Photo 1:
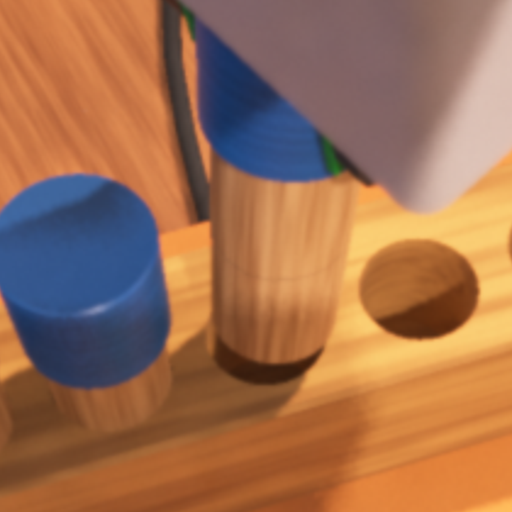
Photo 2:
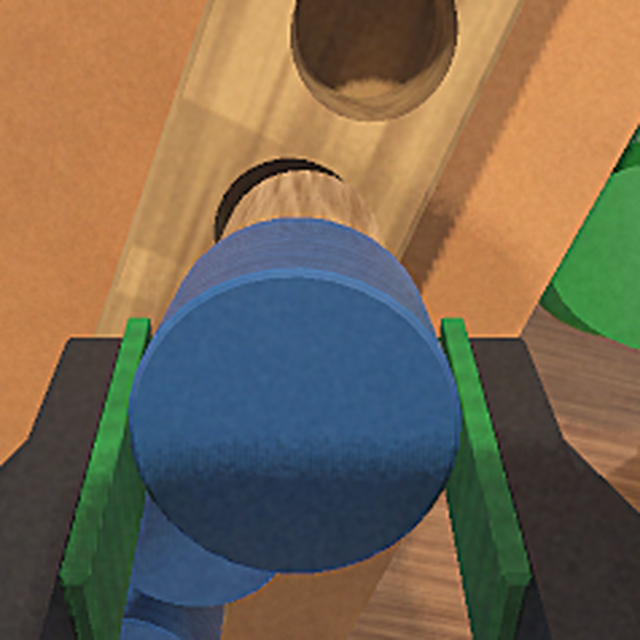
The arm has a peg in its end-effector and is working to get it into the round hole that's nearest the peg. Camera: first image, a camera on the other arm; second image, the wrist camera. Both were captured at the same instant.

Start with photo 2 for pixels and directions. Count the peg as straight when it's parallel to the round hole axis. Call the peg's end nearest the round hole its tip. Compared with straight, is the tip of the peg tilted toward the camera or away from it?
The tip is tilted 4° away from the camera.
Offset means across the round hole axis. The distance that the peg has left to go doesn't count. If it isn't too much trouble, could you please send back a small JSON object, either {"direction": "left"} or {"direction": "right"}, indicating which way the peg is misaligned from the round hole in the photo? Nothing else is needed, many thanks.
{"direction": "right"}
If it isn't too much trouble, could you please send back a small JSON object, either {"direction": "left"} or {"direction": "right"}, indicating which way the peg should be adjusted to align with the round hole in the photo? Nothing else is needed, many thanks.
{"direction": "left"}
